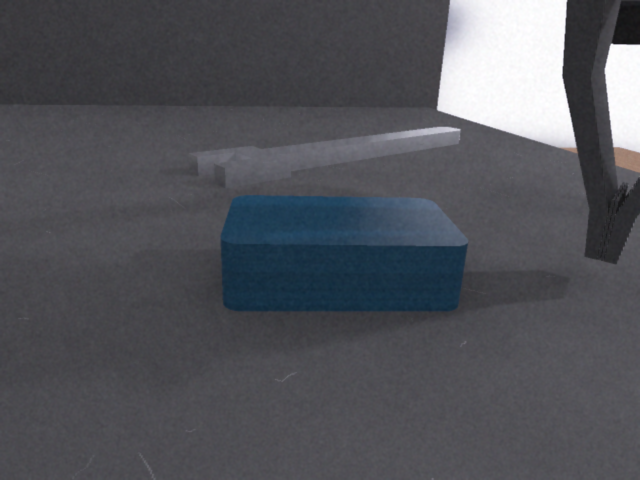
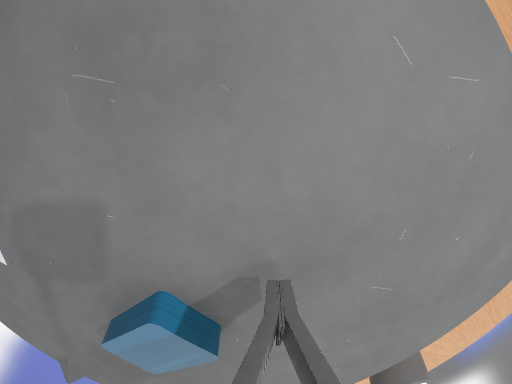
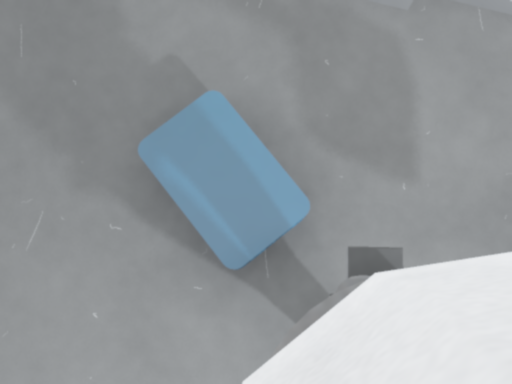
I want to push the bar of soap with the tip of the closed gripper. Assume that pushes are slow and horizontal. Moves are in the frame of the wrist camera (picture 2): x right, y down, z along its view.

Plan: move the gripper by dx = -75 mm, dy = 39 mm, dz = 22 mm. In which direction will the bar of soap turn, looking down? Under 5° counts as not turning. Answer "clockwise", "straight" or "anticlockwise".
anticlockwise

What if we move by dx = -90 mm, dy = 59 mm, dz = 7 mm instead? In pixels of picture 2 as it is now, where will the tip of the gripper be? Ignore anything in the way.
[133, 360]
